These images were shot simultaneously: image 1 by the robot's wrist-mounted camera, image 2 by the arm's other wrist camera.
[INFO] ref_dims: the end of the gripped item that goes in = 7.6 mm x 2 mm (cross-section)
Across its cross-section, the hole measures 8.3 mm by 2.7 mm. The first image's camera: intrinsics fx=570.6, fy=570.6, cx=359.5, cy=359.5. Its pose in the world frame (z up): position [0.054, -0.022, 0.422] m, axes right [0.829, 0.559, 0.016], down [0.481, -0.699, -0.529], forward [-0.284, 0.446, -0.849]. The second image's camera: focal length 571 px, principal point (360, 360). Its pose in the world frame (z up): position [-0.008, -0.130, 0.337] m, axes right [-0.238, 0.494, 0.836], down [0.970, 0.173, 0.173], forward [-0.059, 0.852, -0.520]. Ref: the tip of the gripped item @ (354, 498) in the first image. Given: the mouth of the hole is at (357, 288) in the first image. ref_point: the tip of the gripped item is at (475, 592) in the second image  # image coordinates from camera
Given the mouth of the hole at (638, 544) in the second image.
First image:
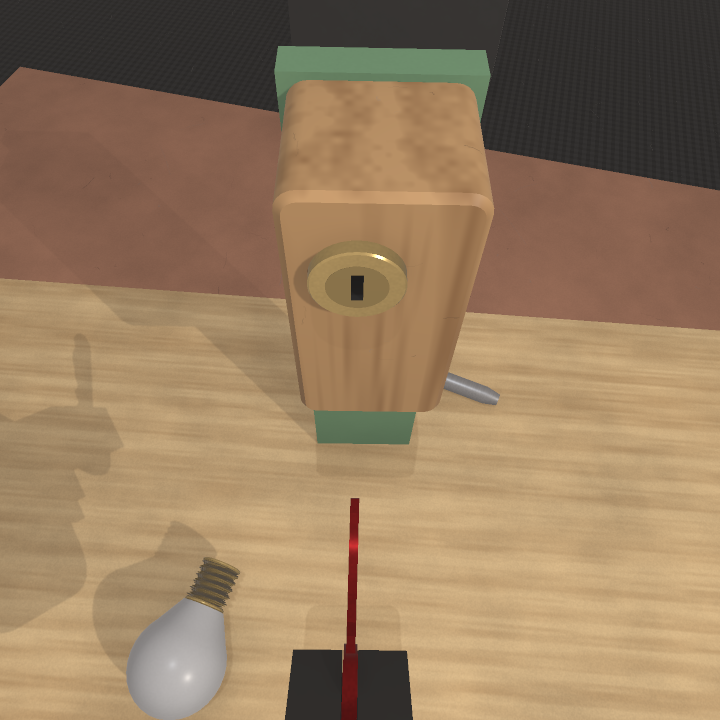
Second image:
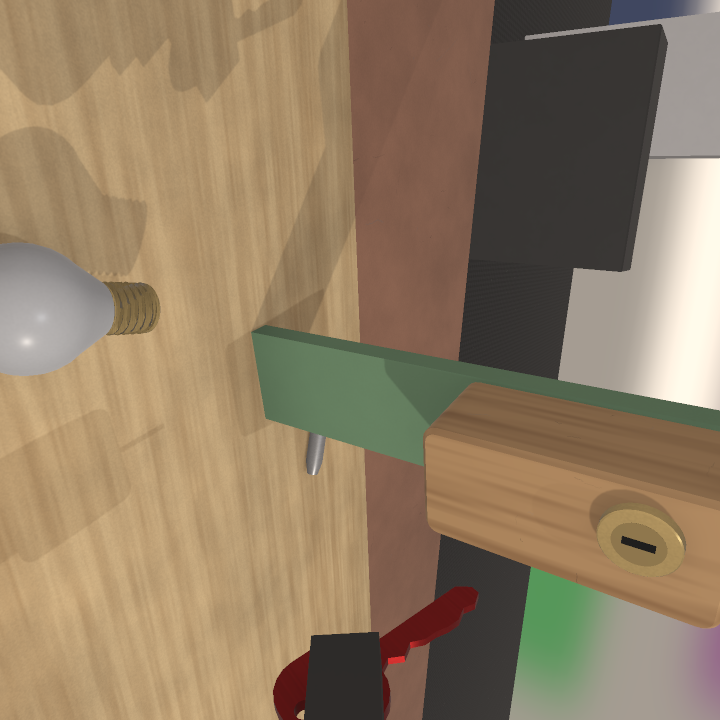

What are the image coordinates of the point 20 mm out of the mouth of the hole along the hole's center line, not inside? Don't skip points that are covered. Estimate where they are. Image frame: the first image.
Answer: (356, 370)
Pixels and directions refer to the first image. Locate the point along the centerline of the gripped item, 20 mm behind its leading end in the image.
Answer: (352, 593)
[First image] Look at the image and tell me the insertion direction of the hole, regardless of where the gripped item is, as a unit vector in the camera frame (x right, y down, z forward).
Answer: [0.01, -0.85, 0.53]
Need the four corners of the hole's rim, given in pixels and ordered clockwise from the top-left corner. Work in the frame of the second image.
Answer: (621, 535), (656, 546), (655, 554), (620, 543)
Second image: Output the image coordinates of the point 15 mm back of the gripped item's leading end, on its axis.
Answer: (429, 625)
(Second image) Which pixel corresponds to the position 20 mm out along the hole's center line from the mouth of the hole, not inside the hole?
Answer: (623, 598)
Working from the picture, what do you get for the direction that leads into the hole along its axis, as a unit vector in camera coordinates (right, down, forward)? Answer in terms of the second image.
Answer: [0.54, -0.39, 0.74]
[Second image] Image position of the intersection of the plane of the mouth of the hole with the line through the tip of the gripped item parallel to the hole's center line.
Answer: (522, 509)
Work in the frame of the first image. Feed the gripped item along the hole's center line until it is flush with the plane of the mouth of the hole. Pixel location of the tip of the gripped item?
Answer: (356, 364)
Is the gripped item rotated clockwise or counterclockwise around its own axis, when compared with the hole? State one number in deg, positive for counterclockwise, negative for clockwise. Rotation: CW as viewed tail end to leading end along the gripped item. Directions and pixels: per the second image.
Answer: 0.0
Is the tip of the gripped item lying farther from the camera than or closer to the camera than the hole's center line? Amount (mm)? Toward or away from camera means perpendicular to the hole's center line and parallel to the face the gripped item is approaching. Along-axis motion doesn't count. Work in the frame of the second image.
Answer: 6.6 mm farther
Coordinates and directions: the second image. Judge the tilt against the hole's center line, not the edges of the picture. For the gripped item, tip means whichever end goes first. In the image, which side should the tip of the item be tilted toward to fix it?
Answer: Left
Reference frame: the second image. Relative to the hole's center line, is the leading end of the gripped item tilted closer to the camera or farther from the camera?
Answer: closer
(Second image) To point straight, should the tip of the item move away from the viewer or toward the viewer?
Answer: away
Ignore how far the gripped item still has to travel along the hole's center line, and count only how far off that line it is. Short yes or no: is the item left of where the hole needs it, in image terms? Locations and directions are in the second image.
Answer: Yes
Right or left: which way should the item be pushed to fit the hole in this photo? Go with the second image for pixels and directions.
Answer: It should be pushed to the right.
